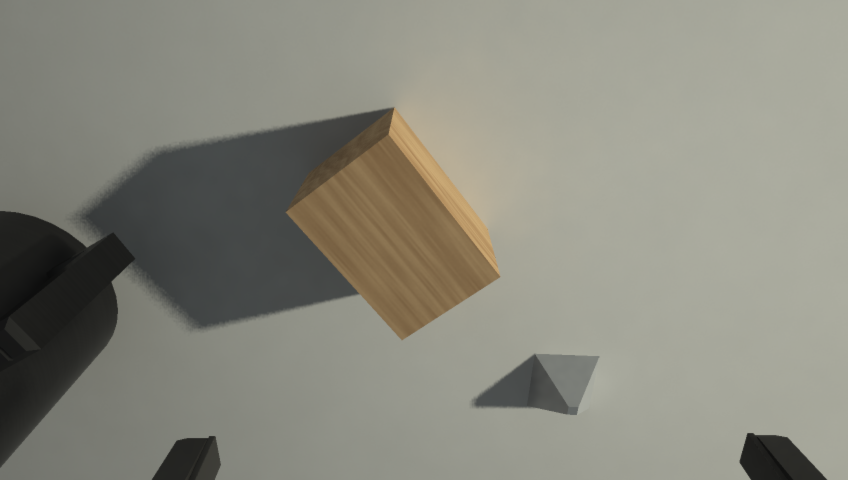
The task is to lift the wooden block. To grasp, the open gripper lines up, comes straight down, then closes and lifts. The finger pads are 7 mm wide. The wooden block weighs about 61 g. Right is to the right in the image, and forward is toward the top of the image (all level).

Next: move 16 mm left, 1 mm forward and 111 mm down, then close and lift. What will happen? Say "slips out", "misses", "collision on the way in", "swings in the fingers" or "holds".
holds

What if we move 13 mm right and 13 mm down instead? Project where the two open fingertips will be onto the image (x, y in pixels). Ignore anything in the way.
(306, 400) and (774, 397)

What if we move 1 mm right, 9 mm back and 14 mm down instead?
(250, 431) and (701, 429)

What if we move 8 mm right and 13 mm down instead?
(283, 400) and (751, 398)

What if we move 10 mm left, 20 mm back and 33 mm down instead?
(230, 414) and (612, 412)

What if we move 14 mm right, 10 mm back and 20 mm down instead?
(319, 416) and (747, 414)

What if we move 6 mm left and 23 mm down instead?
(223, 371) and (659, 369)
